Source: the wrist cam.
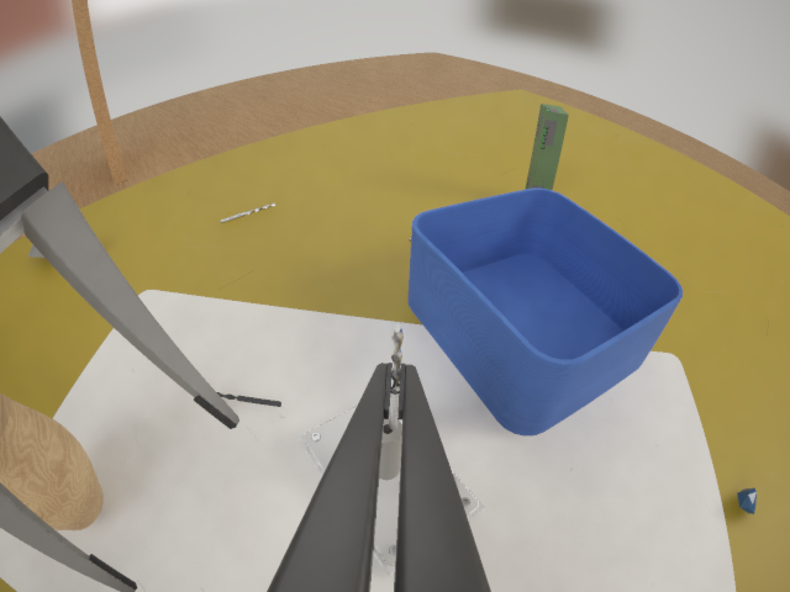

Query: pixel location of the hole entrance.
(387, 429)

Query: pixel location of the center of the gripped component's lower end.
(393, 426)

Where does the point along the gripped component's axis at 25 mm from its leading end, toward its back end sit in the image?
(395, 387)

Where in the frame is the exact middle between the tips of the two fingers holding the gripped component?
(396, 368)

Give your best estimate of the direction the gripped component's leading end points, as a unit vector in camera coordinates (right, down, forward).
[-0.01, 0.73, 0.68]

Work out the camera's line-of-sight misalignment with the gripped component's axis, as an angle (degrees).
30

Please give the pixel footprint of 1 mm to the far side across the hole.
2.3

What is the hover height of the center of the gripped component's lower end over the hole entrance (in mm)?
1.7

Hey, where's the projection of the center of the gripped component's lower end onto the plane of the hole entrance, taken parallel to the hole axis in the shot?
(393, 428)
